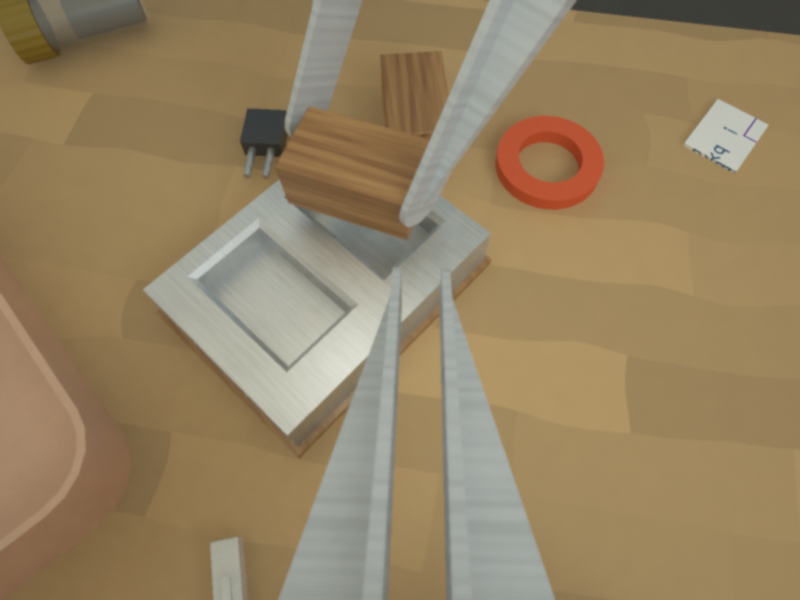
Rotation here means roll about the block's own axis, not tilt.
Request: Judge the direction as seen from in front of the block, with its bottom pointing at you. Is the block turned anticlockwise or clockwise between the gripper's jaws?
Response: clockwise
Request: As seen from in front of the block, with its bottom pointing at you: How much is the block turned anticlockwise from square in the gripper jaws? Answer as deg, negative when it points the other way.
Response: -22.0
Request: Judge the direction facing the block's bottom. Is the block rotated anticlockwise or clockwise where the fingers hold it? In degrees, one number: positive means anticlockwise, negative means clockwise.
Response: -22.0
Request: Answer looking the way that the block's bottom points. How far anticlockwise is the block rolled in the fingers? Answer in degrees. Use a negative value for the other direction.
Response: 22.0
